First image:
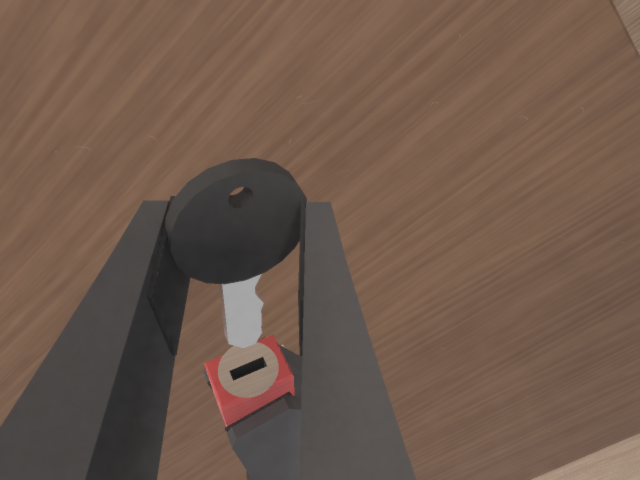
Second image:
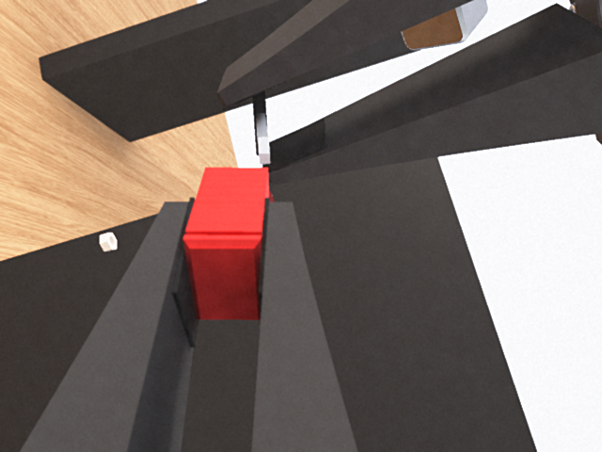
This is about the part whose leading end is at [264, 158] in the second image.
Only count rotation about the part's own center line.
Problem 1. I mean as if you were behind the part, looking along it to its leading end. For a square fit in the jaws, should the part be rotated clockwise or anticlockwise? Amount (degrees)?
Clockwise, 25°
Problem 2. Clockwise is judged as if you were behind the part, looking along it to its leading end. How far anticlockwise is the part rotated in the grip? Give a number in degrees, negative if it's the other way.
25
